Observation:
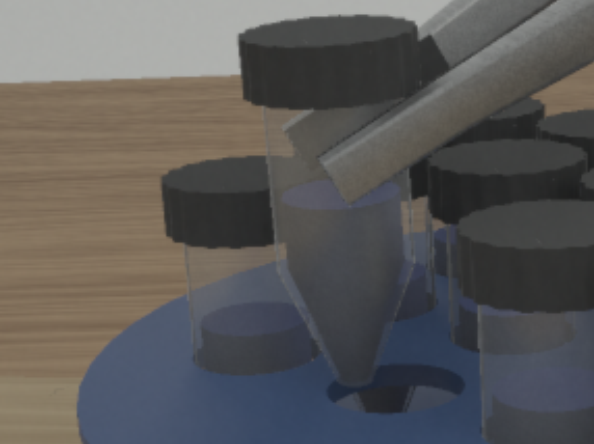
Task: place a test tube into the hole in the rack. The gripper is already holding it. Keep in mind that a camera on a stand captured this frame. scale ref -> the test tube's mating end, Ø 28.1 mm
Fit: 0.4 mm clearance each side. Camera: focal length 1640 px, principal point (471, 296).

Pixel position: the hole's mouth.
(395, 387)

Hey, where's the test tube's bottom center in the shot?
(355, 380)

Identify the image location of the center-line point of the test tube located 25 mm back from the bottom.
(346, 267)

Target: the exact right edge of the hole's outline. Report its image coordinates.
(464, 383)

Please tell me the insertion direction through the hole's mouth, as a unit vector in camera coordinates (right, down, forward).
[0.04, 0.95, 0.30]

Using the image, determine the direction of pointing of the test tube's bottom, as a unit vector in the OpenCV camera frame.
[0.05, 0.94, 0.33]

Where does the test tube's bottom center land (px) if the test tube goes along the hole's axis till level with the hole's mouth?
(356, 384)

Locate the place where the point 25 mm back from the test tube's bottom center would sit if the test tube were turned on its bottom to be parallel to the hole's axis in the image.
(348, 266)

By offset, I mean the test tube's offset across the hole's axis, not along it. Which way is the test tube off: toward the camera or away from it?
Away from the camera, 3 mm.

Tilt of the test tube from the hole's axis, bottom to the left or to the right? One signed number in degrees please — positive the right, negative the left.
0.9
